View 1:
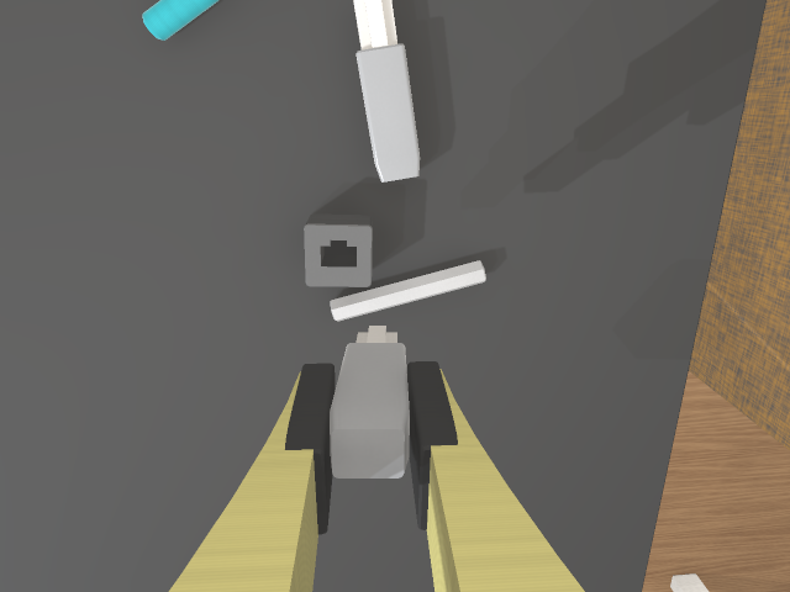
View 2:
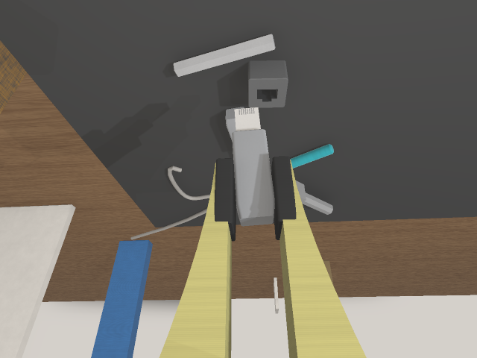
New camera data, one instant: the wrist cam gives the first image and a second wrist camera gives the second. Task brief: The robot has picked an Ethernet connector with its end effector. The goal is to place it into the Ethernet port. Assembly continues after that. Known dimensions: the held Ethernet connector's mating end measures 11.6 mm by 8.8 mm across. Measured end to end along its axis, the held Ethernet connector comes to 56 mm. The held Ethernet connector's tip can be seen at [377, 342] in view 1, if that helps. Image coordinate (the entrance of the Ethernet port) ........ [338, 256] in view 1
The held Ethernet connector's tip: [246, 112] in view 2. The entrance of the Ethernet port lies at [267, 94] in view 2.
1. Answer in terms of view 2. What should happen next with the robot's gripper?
Tilt the Ethernet connector's rear end 3 deg left and 6 deg towards the camera, pivoting on its tip. Shift the Ethernet connector 12 mm right and 18 mm away from the camera. Then guide it straight in.
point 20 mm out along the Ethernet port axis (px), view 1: [335, 275]
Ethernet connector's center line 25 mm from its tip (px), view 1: [374, 379]
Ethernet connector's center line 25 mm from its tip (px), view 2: [250, 155]
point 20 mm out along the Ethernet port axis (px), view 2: [269, 118]
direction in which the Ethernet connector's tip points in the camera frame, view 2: [-0.07, -0.88, 0.47]
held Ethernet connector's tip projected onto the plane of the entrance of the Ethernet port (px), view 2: [245, 71]
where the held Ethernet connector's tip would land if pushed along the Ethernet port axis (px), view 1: [374, 301]
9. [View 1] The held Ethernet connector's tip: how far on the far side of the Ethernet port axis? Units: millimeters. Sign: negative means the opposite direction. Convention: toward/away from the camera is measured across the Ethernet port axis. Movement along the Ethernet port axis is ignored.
+17
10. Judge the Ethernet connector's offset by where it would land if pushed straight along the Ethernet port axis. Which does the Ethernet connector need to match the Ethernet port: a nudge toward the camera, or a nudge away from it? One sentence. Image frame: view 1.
It needs a nudge toward the camera.
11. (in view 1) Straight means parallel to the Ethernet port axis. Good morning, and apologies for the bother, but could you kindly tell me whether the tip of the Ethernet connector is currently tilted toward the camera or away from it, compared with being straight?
Away
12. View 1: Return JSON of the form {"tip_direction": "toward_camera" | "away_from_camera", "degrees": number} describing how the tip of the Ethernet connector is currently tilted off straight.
{"tip_direction": "away_from_camera", "degrees": 6}
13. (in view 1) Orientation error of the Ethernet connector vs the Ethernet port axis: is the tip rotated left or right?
right
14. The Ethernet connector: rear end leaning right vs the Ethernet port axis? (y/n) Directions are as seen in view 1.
no
